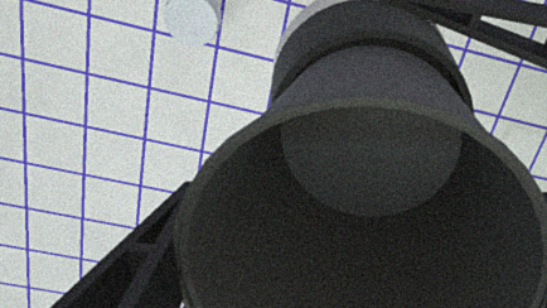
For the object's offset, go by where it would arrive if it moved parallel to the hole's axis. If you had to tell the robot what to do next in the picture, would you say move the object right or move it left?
I'd say move it right.

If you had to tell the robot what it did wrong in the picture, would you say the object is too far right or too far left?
I'd say it's too far left.

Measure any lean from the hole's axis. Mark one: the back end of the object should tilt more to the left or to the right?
right

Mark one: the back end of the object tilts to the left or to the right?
left

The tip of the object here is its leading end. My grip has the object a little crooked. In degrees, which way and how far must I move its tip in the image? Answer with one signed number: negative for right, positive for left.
6°

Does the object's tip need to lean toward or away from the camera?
It needs to lean toward the camera.

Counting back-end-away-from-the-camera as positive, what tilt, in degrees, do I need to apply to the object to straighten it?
3 degrees
